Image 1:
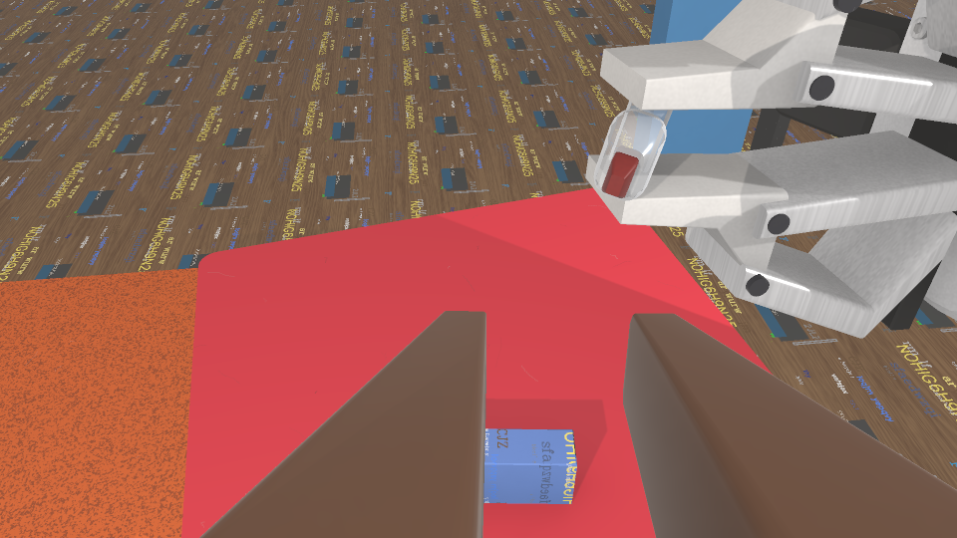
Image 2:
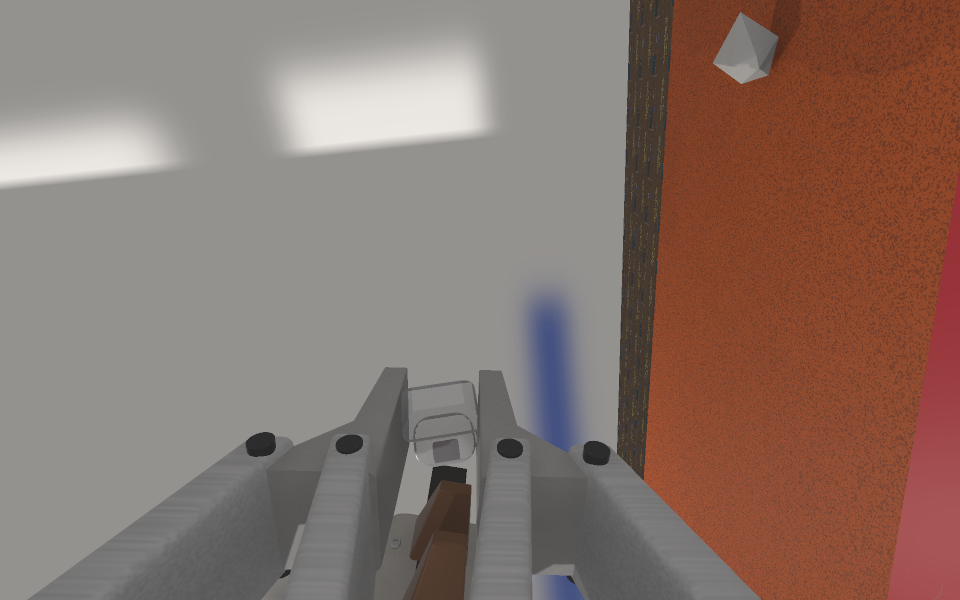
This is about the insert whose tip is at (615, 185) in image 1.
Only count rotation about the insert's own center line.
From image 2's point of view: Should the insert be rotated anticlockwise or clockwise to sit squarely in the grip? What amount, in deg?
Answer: 10° clockwise
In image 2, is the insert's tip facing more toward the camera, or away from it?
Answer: away
